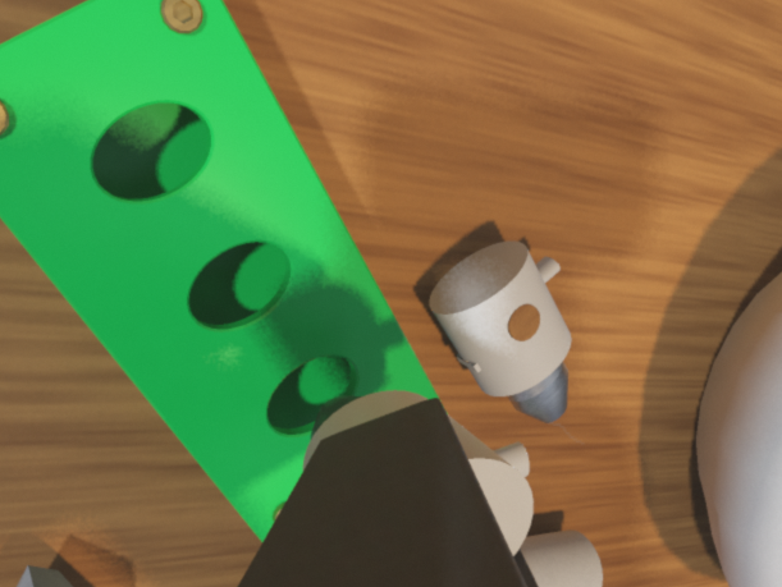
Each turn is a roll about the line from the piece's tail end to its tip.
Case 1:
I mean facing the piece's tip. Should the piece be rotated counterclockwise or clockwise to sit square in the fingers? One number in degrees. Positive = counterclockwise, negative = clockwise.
-20.6
